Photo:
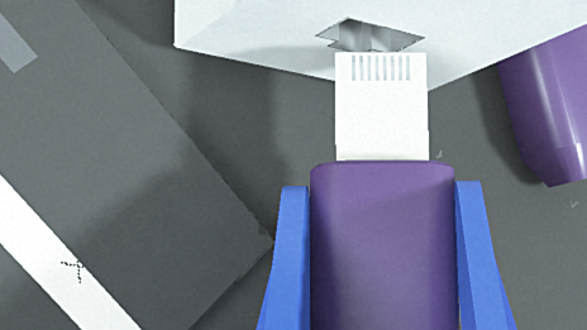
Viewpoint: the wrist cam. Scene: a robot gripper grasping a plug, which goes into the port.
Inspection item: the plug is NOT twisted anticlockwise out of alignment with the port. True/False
False

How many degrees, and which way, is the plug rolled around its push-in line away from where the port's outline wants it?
34.2° counterclockwise.

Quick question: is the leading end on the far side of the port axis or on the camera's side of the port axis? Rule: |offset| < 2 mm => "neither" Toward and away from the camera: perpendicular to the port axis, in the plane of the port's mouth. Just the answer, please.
far side

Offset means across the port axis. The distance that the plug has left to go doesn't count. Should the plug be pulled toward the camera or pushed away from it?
pulled
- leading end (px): (379, 60)
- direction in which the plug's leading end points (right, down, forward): [-0.02, -0.98, 0.21]
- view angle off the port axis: 68.3°
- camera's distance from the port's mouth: 12.0 cm
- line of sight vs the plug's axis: 70.3°
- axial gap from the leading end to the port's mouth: 2 mm
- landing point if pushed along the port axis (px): (379, 44)
